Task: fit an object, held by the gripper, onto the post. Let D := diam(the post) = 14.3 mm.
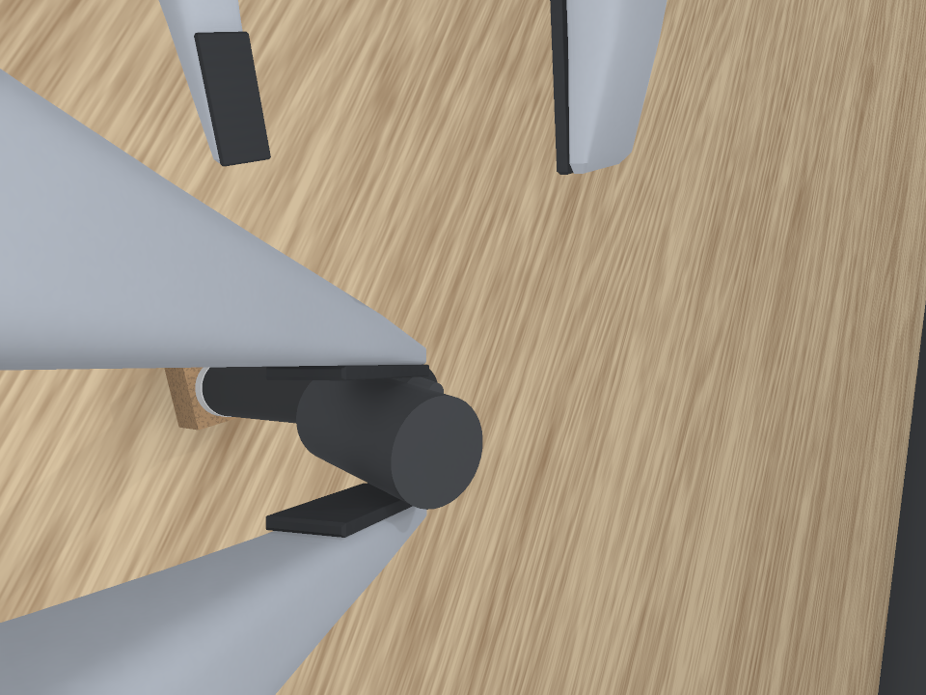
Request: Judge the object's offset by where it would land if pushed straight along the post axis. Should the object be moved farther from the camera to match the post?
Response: Yes
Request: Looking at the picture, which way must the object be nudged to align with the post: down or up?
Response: Up
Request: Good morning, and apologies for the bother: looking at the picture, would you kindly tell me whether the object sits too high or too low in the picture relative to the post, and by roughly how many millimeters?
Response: Too low, by 5 mm
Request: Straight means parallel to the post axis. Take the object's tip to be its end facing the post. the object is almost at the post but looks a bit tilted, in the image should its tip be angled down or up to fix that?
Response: its tip should be angled down.
